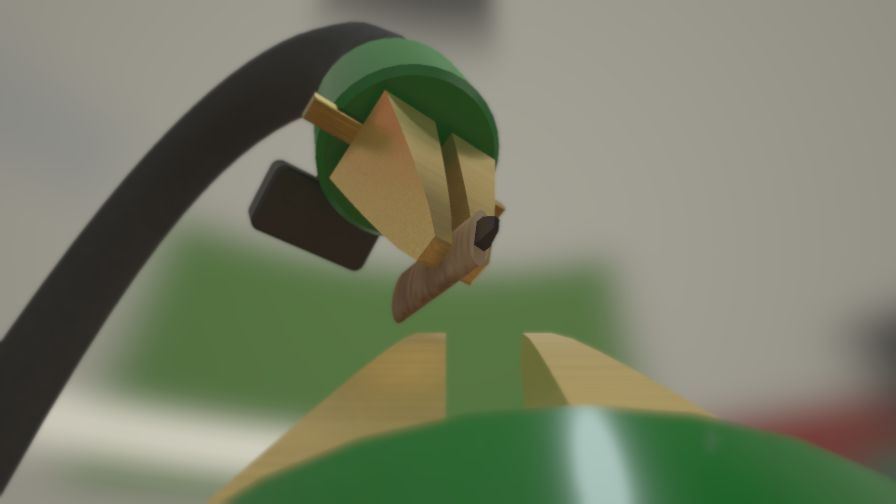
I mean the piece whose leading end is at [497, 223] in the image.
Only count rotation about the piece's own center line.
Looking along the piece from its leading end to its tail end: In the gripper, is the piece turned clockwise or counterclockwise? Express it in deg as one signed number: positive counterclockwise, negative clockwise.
-9

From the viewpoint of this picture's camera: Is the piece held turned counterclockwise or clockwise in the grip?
Clockwise

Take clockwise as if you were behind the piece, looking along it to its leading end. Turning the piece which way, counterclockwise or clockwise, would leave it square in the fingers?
Clockwise
